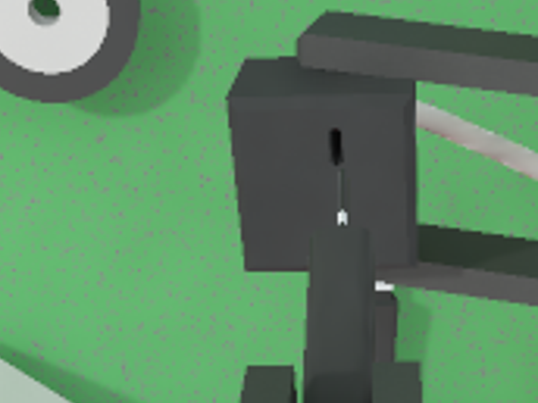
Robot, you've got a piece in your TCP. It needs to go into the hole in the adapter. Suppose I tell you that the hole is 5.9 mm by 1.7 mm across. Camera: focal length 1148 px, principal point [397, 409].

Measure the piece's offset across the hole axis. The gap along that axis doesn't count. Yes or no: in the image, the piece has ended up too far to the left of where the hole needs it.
No

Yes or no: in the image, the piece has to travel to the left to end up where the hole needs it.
Yes

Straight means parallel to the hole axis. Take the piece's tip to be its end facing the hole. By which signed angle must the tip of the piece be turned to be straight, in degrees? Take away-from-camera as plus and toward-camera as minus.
+15°

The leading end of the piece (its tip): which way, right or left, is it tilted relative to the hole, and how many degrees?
Left, 5°

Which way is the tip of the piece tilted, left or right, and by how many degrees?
Left, 5 degrees
